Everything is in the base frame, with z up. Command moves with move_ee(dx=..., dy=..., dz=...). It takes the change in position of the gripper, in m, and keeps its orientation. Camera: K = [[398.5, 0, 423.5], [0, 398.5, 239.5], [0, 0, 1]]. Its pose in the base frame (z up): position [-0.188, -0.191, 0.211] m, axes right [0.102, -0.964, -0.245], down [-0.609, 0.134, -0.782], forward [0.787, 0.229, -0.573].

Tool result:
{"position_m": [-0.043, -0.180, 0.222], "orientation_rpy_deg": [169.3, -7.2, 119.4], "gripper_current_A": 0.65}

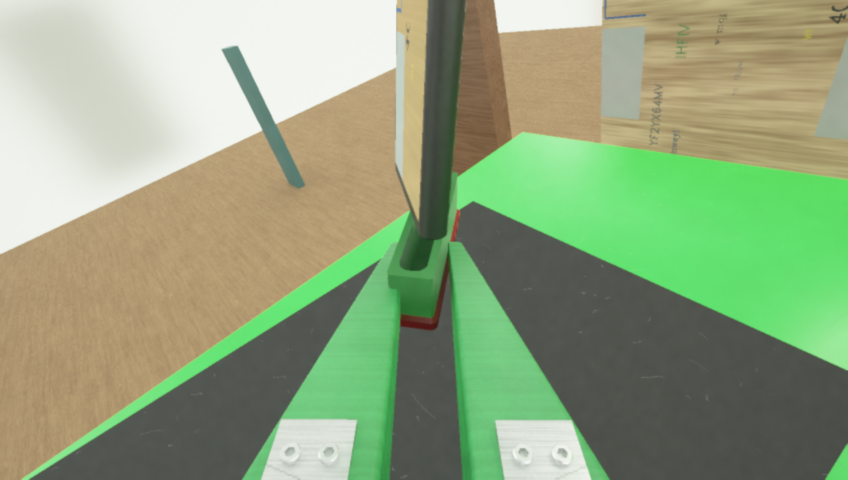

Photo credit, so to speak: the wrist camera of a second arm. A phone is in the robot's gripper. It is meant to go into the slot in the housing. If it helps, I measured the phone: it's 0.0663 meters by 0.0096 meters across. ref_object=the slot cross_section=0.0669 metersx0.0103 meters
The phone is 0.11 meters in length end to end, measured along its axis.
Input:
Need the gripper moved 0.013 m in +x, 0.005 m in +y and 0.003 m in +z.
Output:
move_ee(dx=0.013, dy=0.005, dz=0.003)
